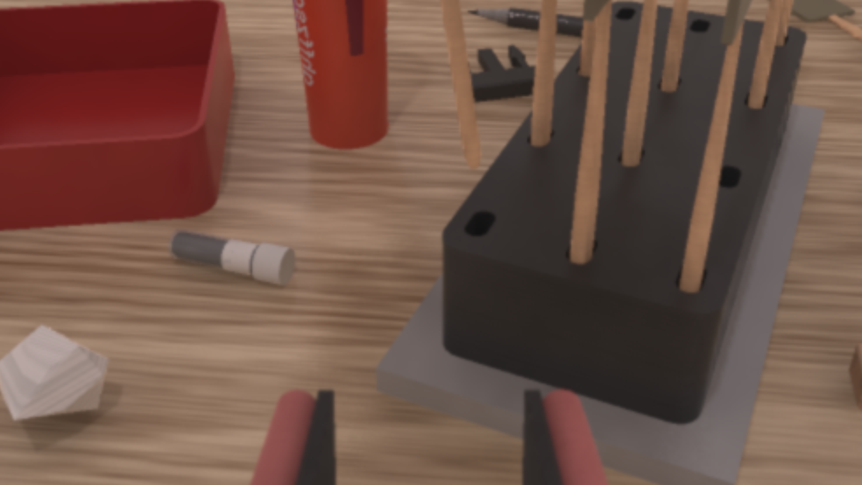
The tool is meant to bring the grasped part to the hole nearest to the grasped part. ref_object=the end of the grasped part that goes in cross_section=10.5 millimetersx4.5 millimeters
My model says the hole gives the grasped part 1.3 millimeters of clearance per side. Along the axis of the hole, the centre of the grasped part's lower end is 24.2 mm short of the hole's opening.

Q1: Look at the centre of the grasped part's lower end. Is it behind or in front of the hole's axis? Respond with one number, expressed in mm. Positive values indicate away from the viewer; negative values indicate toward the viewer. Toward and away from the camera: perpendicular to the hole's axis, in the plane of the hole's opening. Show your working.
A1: Bottom at [473, 163], hole at [480, 223]
Gap along the axis ≈ 24.2 mm
Pushed straight in, it lands at [472, 234]
Its miss has a component of 11.5 px toward the viewer
Scale that way ≈ 2.07 px/mm
Offset = 11.5 / 2.07 = 5.6 mm
=> -5.6
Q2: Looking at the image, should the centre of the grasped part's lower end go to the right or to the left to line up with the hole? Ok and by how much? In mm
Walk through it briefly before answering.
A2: Bottom at [473, 163], hole at [480, 223]
Gap along the axis ≈ 24.2 mm
Pushed straight in, it lands at [472, 234]
Its miss has a component of 7.5 px to the left
Scale that way ≈ 3.49 px/mm
Offset = 7.5 / 3.49 = 2.1 mm
=> 2.1 mm right
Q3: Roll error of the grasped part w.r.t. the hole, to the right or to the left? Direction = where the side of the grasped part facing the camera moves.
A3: Right
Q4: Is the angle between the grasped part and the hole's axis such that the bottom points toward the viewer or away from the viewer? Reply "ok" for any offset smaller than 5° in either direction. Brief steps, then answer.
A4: Bottom at [473, 163]
30 mm back along its center line: [458, 61]
If it were straight, that would be at [475, 63]
The difference has a component of 2.4 px away from the viewer
At about 1.79 px/mm, that's 2.4 / 1.79 = 1.3 mm
Its tail end leans asin(1.3 / 30) = 2° that way, so its bottom points toward the viewer
=> ok
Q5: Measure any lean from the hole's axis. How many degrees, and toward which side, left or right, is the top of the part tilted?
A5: 8 degrees, left
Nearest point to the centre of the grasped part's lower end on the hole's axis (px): [481, 152]
